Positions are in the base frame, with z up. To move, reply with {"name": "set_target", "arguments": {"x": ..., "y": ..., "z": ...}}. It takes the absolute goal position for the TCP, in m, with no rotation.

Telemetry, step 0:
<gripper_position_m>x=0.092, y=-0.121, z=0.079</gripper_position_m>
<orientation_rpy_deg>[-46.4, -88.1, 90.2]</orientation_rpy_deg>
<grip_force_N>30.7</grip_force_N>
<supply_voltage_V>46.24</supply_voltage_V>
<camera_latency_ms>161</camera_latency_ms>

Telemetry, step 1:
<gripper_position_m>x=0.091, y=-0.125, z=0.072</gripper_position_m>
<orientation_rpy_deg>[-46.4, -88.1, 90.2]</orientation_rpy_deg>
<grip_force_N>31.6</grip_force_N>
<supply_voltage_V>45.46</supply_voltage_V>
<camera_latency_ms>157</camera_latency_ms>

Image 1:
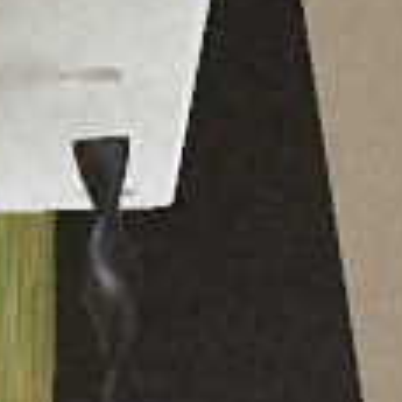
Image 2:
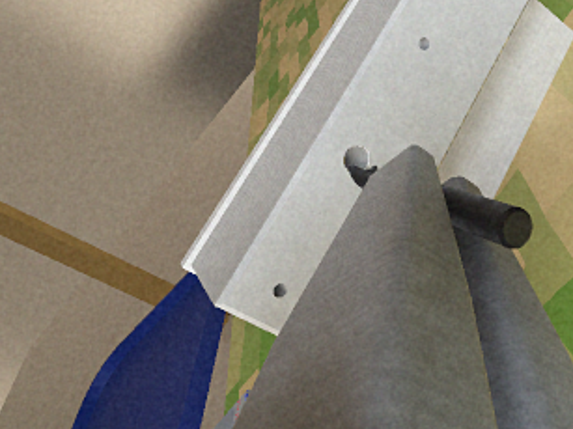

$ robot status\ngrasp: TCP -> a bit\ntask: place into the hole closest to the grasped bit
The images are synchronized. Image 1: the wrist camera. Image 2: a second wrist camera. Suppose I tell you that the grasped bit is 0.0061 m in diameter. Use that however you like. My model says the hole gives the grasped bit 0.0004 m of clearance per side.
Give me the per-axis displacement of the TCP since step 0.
x=-0.001, y=-0.004, z=-0.007
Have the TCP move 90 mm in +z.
{"name": "set_target", "arguments": {"x": 0.091, "y": -0.125, "z": 0.162}}
